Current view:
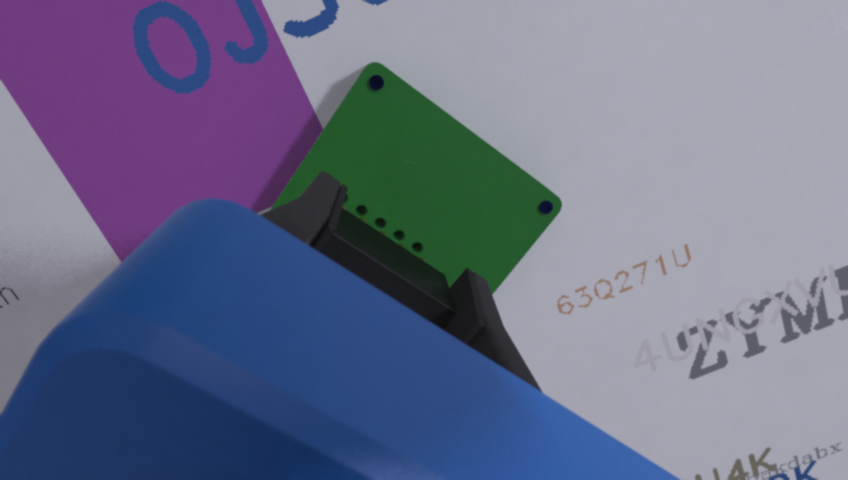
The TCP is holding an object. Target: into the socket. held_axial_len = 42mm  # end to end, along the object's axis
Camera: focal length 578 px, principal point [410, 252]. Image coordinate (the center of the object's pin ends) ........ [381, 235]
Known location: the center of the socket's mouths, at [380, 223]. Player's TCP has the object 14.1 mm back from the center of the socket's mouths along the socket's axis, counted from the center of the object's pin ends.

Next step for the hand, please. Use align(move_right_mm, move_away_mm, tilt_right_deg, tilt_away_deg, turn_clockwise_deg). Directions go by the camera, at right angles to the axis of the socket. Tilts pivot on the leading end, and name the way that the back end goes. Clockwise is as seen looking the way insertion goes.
align(-0.2, 0.2, 0, 0, 0)
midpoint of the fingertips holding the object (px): [386, 256]
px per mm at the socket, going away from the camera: 2.7
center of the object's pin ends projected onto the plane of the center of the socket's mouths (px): [380, 222]
